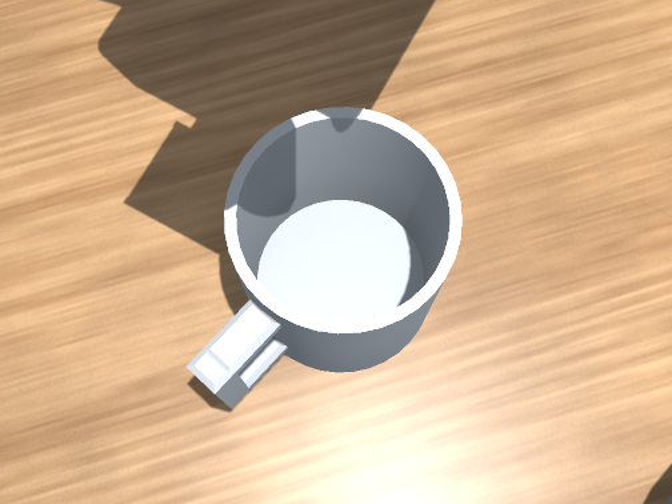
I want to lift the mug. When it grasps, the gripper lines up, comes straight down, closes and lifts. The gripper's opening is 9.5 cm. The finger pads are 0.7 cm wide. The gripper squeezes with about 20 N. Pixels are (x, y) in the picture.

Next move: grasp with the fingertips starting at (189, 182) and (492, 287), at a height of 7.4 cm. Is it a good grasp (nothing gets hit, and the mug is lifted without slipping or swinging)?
Yes
